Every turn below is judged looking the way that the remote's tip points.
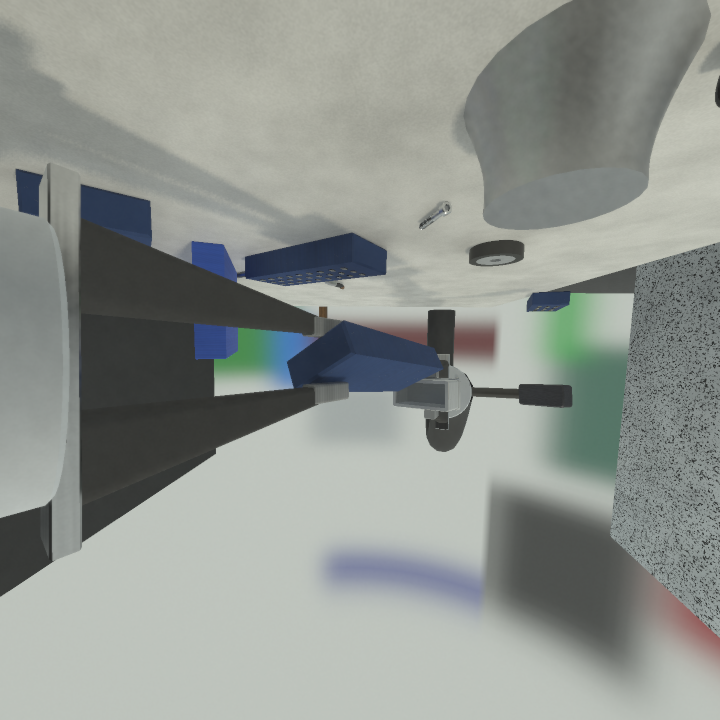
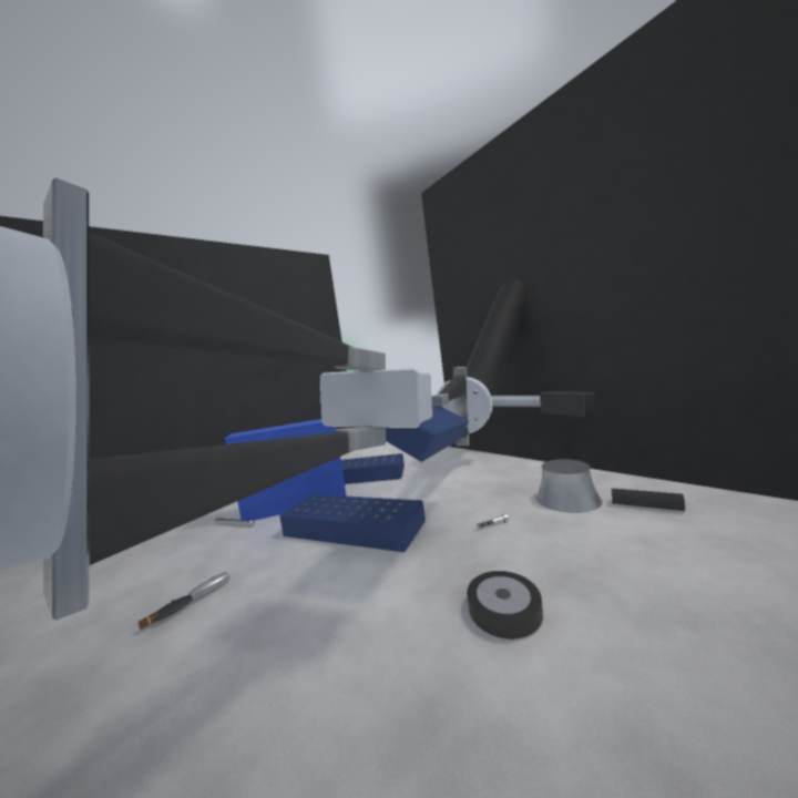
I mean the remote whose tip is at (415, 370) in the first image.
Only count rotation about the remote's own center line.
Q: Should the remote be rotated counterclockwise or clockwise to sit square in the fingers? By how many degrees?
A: clockwise, 26.6°
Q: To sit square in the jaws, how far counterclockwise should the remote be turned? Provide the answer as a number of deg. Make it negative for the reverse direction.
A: -26.6
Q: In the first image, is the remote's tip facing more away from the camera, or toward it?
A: away
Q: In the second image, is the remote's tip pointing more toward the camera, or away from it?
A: toward
